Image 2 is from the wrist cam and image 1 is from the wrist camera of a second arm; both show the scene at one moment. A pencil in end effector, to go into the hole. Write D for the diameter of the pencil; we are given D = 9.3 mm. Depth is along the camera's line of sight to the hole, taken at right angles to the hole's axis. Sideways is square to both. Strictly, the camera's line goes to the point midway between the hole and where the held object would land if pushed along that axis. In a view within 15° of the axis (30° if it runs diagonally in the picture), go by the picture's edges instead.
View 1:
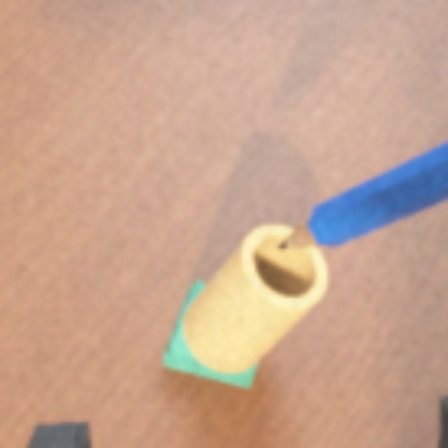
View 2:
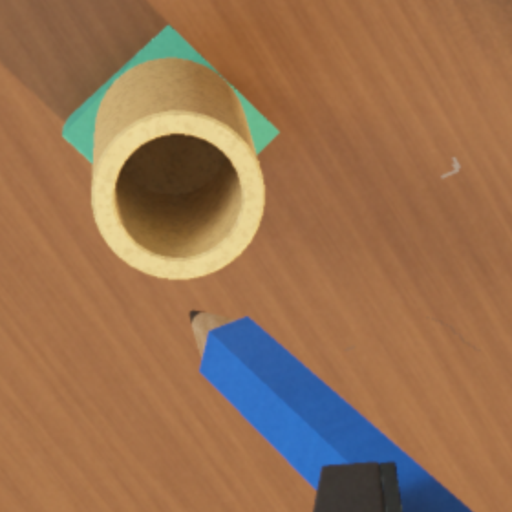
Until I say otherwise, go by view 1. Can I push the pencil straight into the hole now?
No. Swing the pencil's tail end 14 deg left and 6 deg farther from the camera, pivoting on its leading end. Move the pencil 0.36 cm right and 0.97 cm farther from the camera. Then push it straight in.
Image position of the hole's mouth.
(285, 265)
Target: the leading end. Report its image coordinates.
(279, 247)
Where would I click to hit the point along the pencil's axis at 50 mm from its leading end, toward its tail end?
(438, 175)
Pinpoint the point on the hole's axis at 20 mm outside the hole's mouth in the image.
(328, 219)
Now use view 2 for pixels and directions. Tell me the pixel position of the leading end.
(192, 313)
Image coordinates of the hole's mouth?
(178, 197)
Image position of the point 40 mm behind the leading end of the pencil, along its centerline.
(314, 428)
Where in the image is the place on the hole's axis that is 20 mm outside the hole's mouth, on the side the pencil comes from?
(183, 243)
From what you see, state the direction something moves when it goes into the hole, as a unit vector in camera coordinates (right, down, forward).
[-0.10, -0.38, 0.92]
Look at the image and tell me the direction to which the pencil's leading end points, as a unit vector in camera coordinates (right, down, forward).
[-0.36, -0.34, 0.87]
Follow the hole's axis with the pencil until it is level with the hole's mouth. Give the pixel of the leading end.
(188, 277)
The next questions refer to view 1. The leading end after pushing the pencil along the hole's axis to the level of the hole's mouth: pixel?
(250, 279)
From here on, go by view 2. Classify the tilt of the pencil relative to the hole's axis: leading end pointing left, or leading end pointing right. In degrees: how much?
left, 15 deg
